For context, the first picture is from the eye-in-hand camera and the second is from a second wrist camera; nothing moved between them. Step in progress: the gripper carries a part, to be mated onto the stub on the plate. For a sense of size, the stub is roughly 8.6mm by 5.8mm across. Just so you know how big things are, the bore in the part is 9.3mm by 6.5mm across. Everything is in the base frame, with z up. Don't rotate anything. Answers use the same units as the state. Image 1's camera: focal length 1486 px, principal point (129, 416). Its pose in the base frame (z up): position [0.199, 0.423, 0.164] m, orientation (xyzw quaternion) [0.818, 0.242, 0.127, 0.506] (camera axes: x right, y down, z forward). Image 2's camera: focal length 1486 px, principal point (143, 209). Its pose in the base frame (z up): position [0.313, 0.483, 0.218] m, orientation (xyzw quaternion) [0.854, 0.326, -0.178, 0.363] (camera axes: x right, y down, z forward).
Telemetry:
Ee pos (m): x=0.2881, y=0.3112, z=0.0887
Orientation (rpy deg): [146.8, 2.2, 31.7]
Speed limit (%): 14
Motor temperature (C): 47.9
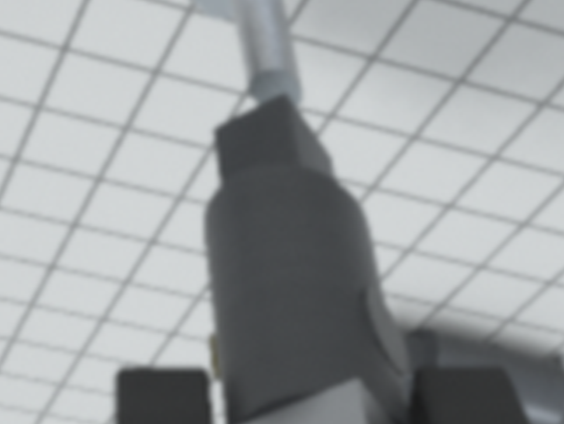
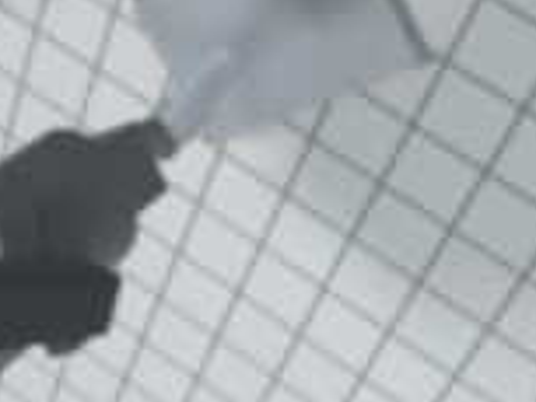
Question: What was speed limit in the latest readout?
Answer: 14%
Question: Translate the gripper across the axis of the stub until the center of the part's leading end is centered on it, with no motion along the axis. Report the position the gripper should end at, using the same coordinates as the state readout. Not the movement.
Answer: x=0.2889, y=0.3128, z=0.0884
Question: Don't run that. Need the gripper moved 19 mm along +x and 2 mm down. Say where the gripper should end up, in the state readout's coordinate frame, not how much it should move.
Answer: x=0.3071, y=0.3112, z=0.0867
